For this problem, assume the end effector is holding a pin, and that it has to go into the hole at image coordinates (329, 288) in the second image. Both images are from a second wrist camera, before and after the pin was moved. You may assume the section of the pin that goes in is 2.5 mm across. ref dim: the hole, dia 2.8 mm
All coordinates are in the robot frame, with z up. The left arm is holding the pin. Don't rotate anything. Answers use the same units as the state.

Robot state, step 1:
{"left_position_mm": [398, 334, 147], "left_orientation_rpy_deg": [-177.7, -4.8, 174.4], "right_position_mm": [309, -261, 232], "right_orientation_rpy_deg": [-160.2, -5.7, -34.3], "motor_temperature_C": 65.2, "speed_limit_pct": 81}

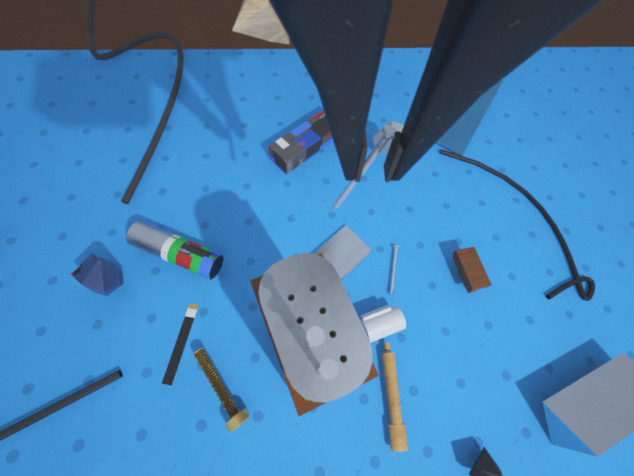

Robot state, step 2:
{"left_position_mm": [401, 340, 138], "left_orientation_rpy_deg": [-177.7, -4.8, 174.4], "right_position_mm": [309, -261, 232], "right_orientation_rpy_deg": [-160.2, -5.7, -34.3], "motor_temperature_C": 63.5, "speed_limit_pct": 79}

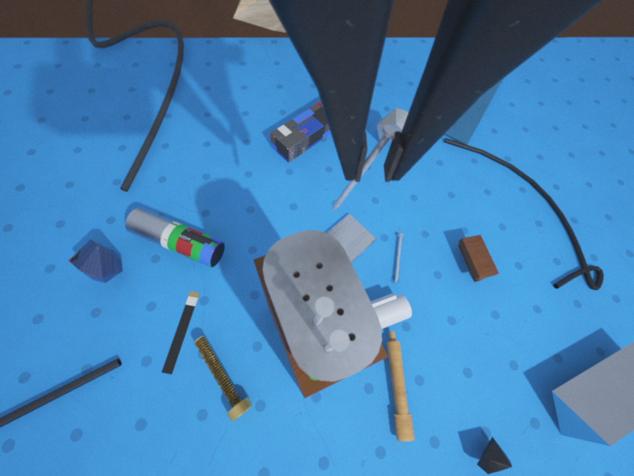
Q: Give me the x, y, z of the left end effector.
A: [401, 340, 138]
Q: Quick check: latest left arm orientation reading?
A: [-177.7, -4.8, 174.4]
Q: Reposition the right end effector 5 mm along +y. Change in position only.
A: [0, 5, 0]
